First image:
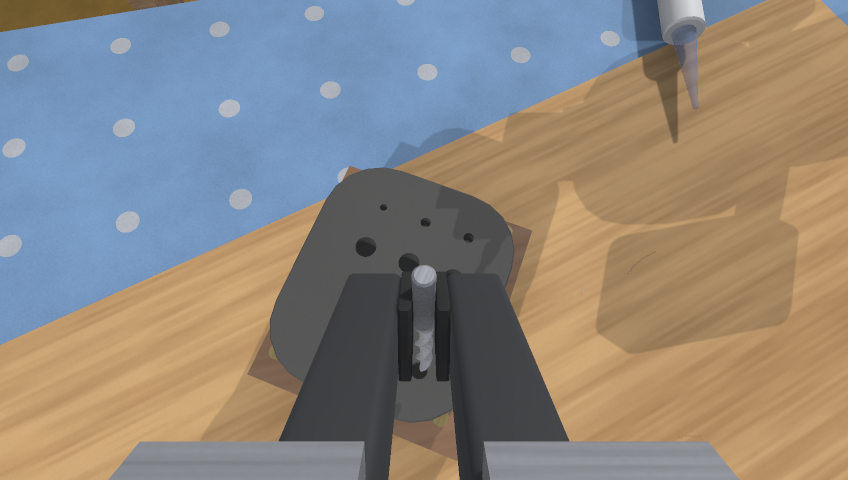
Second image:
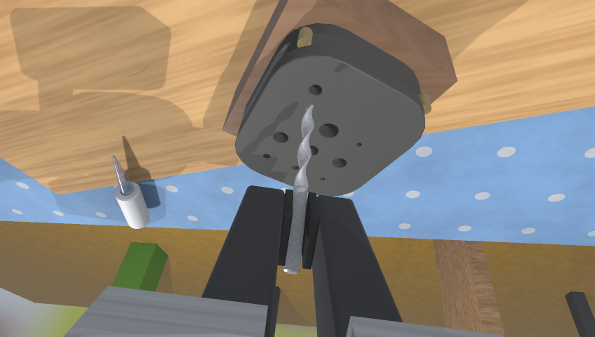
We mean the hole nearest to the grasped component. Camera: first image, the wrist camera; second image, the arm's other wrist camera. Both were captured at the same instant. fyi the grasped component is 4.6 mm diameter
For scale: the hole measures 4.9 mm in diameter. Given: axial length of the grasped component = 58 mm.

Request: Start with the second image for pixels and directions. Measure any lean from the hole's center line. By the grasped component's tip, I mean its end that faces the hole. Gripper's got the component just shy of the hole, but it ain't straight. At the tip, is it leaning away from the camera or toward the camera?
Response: Toward
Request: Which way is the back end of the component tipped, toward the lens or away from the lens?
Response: Away from the lens
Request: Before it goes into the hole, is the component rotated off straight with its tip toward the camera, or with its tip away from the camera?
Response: It's rotated with its tip toward the camera.
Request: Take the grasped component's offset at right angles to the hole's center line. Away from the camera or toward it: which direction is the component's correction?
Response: Toward the camera.
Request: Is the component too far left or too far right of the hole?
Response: left
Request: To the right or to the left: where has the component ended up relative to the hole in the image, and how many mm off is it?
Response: To the left, 1 mm
